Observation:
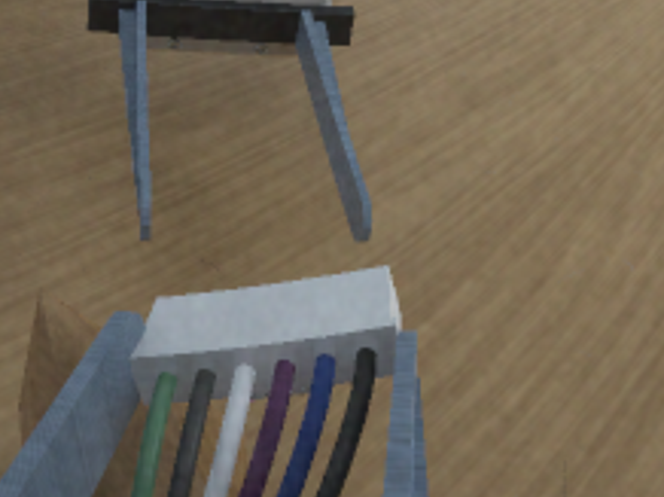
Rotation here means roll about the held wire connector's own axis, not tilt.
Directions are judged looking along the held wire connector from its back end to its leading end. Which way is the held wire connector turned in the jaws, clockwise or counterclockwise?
counterclockwise
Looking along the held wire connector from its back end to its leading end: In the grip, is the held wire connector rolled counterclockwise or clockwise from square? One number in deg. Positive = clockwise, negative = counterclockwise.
-11.3
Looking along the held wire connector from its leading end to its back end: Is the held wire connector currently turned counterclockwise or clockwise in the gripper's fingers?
clockwise
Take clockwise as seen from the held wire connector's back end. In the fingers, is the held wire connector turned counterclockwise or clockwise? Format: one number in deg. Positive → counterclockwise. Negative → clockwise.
11.3
